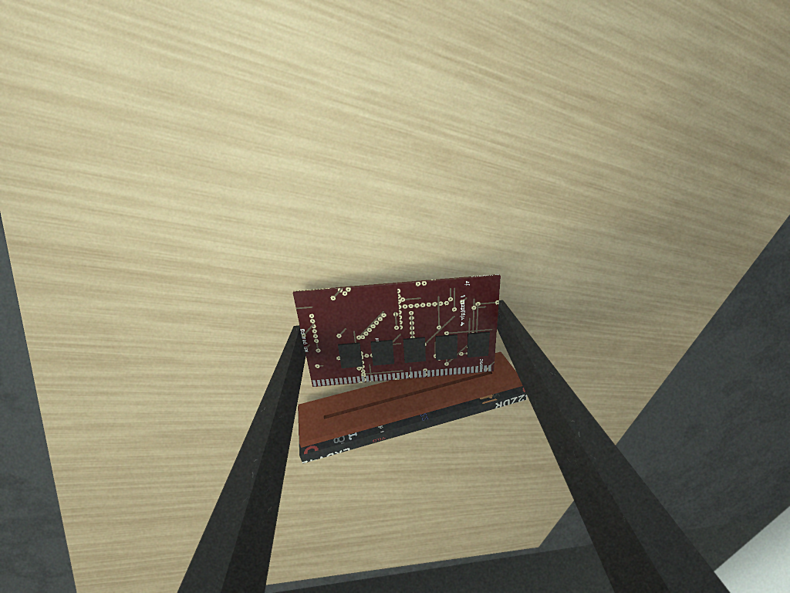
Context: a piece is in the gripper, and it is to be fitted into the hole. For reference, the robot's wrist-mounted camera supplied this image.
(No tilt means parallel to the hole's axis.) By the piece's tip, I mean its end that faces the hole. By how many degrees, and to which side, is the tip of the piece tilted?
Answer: 2.9° to the left

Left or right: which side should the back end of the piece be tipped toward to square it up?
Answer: Left

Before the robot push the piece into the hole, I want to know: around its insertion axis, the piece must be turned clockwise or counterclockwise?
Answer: Counterclockwise

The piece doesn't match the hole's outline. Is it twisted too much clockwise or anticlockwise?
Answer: clockwise

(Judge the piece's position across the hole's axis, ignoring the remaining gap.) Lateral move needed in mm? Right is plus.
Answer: 2.4 mm

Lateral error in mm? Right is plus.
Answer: -2.4 mm

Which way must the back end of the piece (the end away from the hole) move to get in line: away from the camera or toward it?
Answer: Toward it

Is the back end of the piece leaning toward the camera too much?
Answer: No
